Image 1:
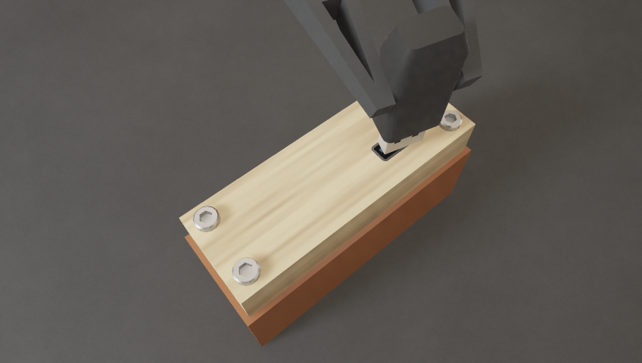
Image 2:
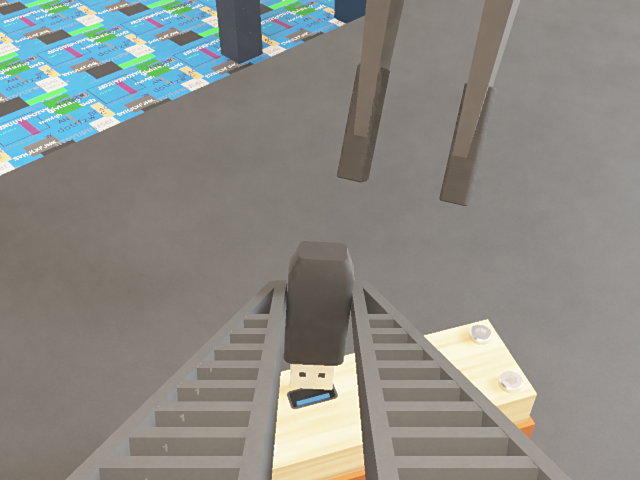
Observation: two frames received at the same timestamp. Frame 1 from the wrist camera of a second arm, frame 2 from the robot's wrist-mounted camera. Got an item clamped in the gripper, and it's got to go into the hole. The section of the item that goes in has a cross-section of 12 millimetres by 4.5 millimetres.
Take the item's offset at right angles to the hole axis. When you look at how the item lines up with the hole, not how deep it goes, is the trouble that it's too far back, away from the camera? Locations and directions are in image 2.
Yes

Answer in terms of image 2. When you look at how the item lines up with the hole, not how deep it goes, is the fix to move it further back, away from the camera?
No

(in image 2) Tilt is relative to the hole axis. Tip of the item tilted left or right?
Left

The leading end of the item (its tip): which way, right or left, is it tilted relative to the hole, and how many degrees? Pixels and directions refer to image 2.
Left, 4°

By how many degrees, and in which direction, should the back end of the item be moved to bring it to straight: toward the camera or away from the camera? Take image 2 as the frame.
7°, toward the camera

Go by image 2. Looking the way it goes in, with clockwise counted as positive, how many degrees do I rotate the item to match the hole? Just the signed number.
-18

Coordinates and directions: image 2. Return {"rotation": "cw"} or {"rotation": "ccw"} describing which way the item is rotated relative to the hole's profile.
{"rotation": "cw"}

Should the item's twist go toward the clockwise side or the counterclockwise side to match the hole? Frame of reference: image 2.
counterclockwise
